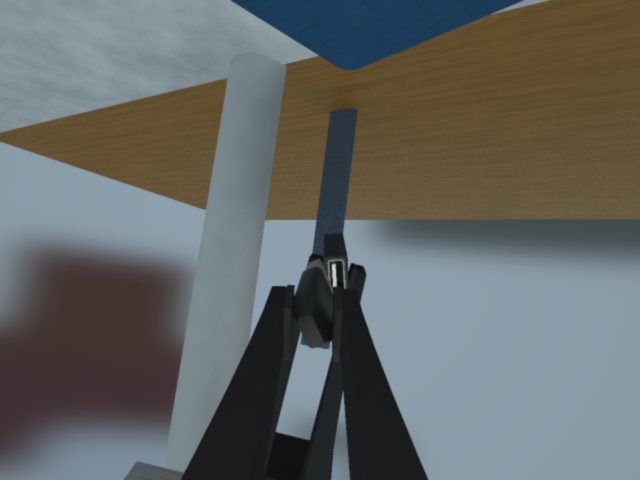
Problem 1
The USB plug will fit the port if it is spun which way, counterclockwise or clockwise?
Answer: clockwise
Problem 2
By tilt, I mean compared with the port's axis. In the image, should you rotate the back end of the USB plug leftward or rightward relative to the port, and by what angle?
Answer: Rightward, 3°
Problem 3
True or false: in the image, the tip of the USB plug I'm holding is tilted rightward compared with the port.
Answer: True
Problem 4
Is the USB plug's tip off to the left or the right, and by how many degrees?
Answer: The right, 3°
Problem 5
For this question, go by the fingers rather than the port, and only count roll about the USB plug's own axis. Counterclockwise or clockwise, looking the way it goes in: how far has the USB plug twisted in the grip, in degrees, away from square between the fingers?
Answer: counterclockwise, 26 degrees
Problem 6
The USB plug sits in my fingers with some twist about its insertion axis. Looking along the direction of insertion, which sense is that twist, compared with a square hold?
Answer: Counterclockwise
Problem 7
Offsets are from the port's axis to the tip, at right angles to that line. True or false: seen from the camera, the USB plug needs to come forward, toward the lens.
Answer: False
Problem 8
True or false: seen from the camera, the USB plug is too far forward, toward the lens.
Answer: True
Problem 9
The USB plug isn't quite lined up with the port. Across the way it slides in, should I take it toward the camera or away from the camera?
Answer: away
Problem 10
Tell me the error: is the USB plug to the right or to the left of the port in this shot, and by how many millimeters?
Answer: To the left, 5.8 millimeters
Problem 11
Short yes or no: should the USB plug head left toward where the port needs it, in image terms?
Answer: No
